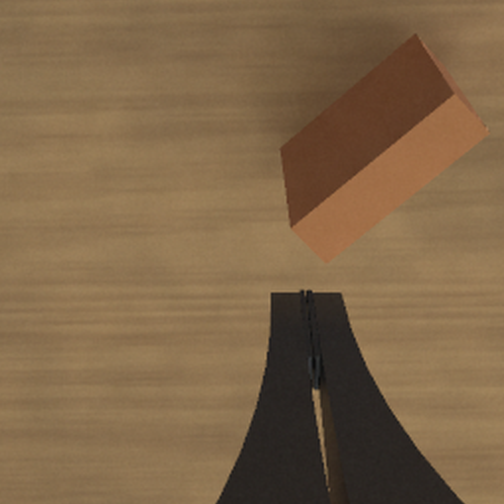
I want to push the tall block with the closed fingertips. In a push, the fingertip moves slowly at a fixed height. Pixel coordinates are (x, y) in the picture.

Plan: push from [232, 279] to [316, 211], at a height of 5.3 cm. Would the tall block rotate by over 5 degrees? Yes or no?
No
